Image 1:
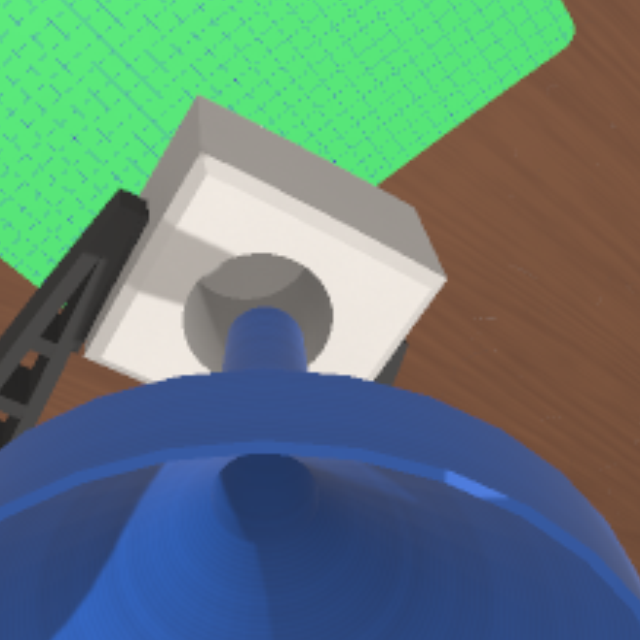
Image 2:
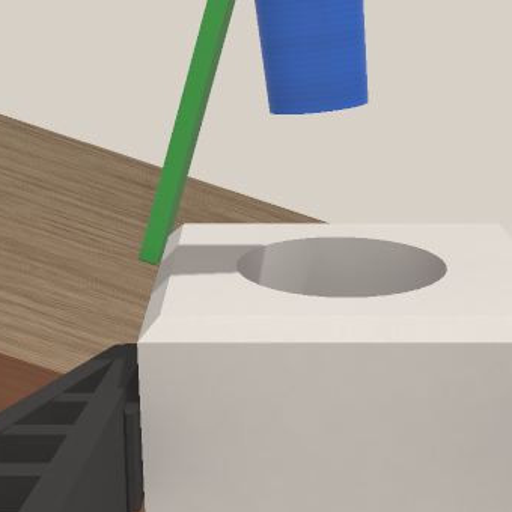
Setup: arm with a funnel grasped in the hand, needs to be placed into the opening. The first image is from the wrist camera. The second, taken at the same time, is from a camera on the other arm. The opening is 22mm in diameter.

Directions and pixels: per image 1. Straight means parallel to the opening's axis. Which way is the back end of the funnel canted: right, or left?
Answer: It's canted left.
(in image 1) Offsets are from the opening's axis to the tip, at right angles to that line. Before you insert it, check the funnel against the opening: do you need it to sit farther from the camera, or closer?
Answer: Farther
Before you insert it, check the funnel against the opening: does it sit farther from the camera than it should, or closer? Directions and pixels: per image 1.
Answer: Closer
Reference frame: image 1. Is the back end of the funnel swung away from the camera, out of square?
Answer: No
